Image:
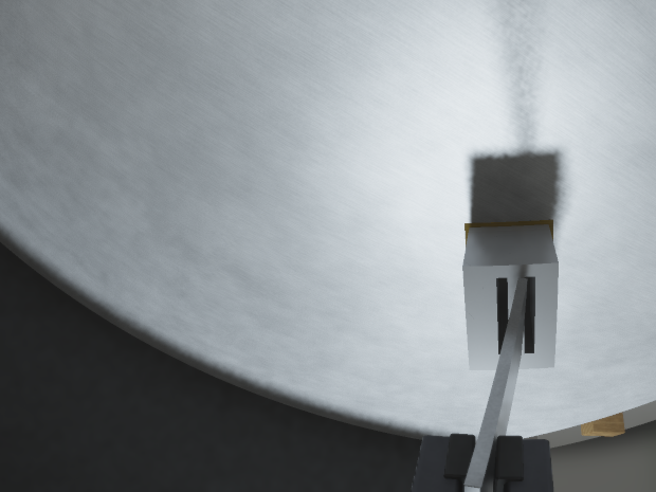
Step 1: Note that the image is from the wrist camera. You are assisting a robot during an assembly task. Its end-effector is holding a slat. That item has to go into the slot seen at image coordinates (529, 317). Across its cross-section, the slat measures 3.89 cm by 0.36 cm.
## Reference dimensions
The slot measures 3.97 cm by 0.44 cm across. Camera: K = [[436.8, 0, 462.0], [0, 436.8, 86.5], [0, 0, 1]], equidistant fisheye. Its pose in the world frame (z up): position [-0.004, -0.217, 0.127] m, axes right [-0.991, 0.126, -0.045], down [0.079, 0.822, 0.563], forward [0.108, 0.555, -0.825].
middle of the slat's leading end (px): [520, 318]
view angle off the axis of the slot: 35°
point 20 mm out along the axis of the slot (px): [532, 346]
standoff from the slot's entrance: 3 mm
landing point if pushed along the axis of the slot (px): [519, 314]

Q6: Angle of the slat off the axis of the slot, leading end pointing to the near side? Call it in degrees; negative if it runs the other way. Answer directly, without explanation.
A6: -1

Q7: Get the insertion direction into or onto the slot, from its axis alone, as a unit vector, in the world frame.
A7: [0.02, 0.49, -0.87]

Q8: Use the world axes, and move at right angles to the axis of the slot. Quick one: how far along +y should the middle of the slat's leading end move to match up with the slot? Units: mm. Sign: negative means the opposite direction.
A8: 2

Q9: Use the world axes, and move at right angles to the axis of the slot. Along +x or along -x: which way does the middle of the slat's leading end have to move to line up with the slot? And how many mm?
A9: 4 mm -x

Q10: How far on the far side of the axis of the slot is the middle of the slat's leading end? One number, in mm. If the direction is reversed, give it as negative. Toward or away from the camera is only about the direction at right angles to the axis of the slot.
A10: -2

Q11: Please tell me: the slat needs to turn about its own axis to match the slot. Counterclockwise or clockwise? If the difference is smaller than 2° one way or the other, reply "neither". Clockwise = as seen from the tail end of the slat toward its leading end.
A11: counterclockwise

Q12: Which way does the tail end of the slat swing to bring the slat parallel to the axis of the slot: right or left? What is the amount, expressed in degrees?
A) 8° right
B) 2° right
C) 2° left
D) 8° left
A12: A

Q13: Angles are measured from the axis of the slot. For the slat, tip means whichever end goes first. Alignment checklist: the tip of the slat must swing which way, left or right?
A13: left

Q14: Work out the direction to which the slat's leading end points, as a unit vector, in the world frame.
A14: [-0.12, 0.50, -0.86]
